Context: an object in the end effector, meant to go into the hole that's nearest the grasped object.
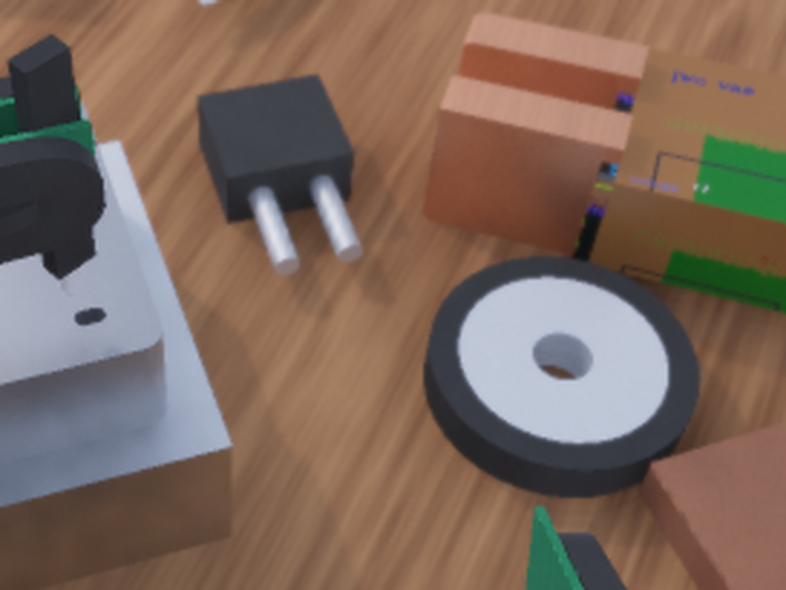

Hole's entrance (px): (89, 316)
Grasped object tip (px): (74, 292)
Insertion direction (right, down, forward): [0.02, 0.63, 0.78]
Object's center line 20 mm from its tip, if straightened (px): (59, 189)
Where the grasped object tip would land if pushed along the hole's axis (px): (78, 318)

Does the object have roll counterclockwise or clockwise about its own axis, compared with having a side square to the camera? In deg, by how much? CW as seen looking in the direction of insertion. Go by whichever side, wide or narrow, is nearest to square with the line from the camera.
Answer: Unclear from this view: somewhere between 7° counterclockwise and 38° counterclockwise. I'd look again from closer, or from another side.

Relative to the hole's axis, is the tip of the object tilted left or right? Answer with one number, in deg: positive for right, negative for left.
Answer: 0

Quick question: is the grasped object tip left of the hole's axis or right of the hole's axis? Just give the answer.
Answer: Left

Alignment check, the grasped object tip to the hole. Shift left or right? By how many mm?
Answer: Right, 2 mm

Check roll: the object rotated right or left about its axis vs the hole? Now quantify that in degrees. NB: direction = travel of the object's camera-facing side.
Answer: Unclear from this view: somewhere between 0° and 31° right. I'd look again from closer, or from another side.

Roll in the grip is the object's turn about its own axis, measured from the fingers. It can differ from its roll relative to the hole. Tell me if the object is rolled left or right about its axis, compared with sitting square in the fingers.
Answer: Right
